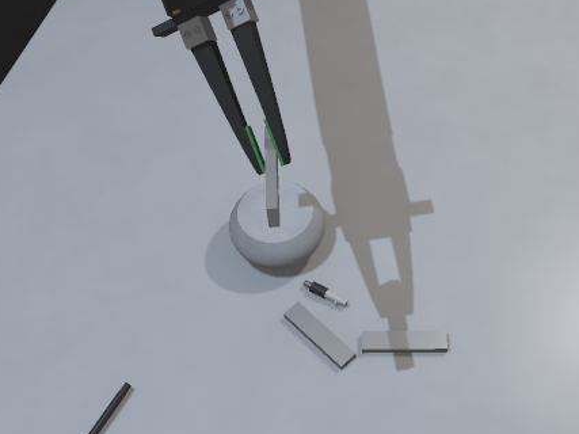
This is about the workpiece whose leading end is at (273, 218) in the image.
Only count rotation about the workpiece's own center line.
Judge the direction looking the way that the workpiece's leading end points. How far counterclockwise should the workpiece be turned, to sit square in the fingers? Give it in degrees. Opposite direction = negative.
-23
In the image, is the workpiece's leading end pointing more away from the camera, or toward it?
toward
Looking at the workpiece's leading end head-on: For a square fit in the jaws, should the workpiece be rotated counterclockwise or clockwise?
counterclockwise
